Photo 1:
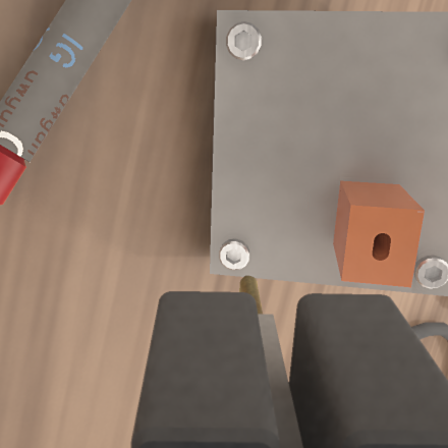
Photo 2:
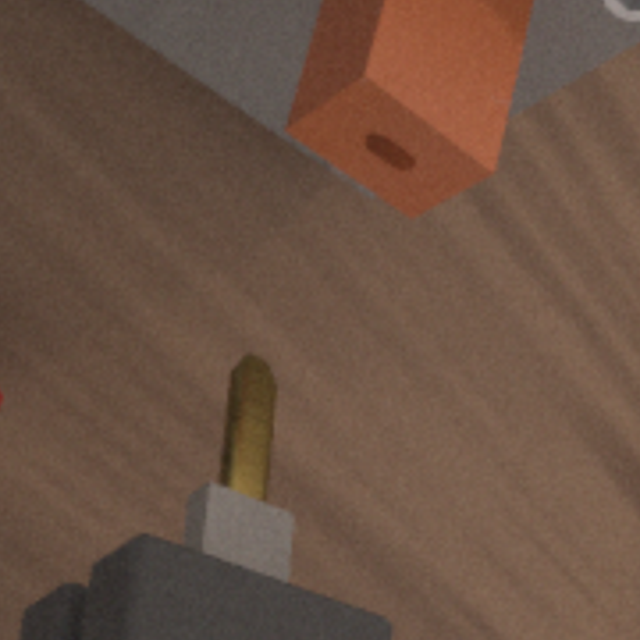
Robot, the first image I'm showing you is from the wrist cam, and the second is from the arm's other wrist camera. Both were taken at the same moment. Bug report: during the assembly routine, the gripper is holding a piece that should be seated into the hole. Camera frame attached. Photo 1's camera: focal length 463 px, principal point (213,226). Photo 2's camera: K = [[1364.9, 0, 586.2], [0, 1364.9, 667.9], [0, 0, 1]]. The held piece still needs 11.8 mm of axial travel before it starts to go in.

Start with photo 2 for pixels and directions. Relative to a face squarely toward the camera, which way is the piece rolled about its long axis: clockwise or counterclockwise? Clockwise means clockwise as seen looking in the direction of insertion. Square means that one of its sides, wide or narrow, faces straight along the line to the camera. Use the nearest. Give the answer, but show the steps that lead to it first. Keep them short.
Across its leading end, its midline runs from (244,355) to (266,365)
Square to the camera, that would run from (242,358) to (268,362)
So it's rolled about 30° clockwise
Answer: Clockwise
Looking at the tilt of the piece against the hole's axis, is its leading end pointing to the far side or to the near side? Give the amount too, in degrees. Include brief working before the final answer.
If it were straight, the piece would be seen about 64° from end-on
It's seen about 57° from end-on
Its back end leans 64 - 57 = 7° to the near side, so its leading end points to the far side
Answer: 7° to the far side
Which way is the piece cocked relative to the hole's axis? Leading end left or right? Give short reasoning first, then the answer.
Leading end at (255,360)
10 mm back along its center line: (246,453)
If it were straight, that would be at (229,455)
The difference has a component of 16.6 px right
At about 11.45 px/mm, that's 16.6 / 11.45 = 1.4 mm
Its back end leans asin(1.4 / 10) = 8° that way, so its leading end points left
Answer: Left
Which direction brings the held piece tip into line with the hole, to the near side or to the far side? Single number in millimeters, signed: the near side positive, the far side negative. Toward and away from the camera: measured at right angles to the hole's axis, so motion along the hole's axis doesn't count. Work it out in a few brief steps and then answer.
Photo 2: leading end at (255,360), hole at (389,152)
Photo 1: leading end at (246,282), hole at (381,247)
Let g be the gap along the axis, d the offset away from photo 2's camera, and s the offset to the right in photo 2
s ≈ -6.4 mm
In photo 2 it looks 21.3 mm out along the axis: 0.81 g + 0.58 d + 0.02 s = 21.3
In photo 1 it looks -19.6 mm across the axis (right is positive): -1.0 d - 0.1 s = -19.6
Solving: g = 12.0 mm, d = 20.2 mm
Answer: 20.2
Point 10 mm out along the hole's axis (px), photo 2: (363,254)
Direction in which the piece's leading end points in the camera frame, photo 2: [-0.01, -0.93, 0.37]
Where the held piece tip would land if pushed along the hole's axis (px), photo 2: (285,252)
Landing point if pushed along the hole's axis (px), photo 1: (253,254)
